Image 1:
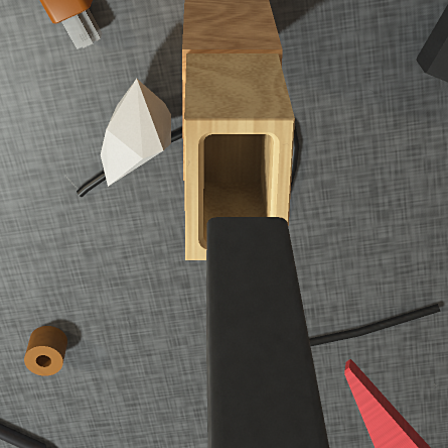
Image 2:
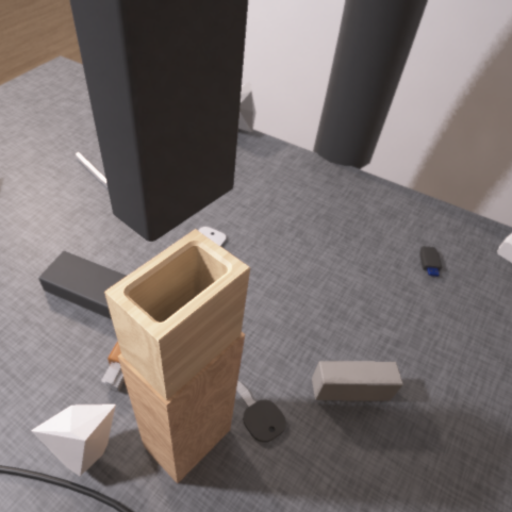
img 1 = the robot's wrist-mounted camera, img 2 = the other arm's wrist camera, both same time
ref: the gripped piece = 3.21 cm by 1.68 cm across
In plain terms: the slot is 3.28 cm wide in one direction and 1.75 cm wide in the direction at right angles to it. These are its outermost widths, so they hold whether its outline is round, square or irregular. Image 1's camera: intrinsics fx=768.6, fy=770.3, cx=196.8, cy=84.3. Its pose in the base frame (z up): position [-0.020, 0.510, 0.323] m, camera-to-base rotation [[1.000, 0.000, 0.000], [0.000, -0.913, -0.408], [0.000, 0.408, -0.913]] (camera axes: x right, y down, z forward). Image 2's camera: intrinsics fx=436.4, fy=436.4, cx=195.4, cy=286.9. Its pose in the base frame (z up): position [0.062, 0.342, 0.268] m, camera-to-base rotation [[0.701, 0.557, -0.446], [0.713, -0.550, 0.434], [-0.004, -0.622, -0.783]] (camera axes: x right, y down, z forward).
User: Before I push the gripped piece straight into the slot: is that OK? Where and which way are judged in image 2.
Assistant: Yes. It's lined up and straight, so guide it straight in.
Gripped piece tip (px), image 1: (245, 279)
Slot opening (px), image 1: (237, 193)
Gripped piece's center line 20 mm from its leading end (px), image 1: (251, 346)
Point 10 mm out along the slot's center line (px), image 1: (239, 215)
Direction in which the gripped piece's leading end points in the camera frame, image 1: [0.00, -0.41, 0.91]
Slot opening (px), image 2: (179, 278)
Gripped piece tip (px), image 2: (174, 199)
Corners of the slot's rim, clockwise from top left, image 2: (124, 291), (195, 241), (230, 267), (160, 322)
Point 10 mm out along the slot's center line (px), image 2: (178, 259)
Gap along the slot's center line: 34.7 mm
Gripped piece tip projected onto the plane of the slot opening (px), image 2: (179, 278)
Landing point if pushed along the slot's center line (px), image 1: (237, 193)
